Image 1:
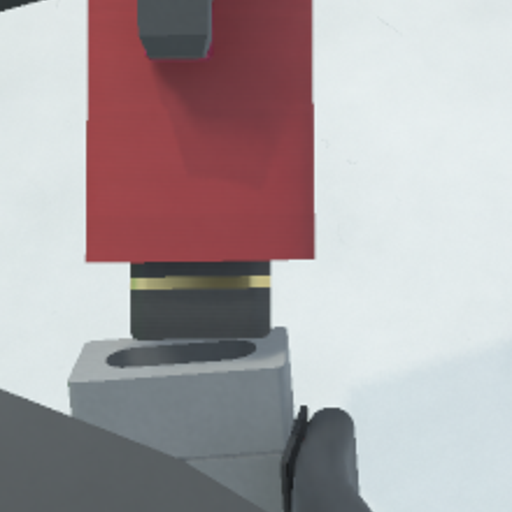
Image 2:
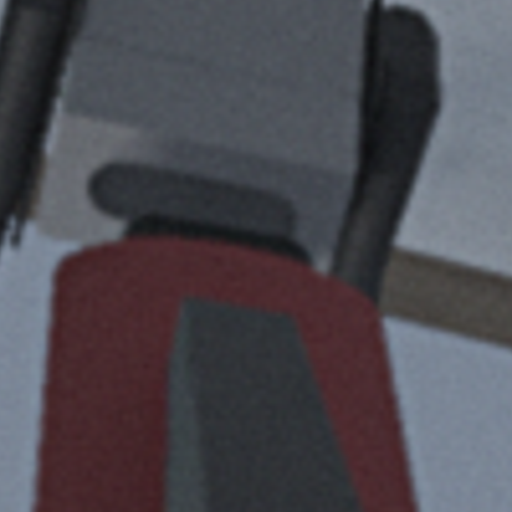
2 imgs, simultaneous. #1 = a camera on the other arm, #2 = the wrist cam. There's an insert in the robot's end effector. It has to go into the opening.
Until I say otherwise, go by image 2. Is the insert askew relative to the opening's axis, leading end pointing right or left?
left
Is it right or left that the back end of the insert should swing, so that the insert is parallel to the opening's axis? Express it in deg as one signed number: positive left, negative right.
5
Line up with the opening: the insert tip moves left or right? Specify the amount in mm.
2 mm left
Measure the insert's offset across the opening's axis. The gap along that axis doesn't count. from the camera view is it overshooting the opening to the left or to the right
to the right
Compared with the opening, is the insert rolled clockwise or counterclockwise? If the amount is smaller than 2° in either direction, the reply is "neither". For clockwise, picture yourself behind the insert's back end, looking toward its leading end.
neither
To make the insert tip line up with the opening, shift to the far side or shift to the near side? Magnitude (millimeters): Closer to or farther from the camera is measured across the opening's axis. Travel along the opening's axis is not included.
2 mm to the near side
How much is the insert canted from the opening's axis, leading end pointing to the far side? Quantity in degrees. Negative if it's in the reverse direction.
16
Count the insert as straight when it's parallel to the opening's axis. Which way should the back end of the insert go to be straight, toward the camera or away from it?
Away from the camera, by 16°.
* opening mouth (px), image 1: (181, 353)
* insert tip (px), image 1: (200, 338)
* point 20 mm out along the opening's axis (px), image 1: (163, 170)
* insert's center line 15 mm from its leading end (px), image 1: (200, 194)
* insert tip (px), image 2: (216, 252)
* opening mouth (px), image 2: (192, 205)
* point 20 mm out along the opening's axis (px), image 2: (162, 397)
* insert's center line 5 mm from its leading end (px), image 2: (217, 282)
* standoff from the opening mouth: 2 mm
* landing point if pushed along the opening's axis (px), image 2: (219, 231)
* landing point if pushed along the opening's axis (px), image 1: (202, 358)
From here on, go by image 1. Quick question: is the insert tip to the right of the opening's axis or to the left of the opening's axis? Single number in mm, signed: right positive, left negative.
2
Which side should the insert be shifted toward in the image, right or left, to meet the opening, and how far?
Left, 2 mm
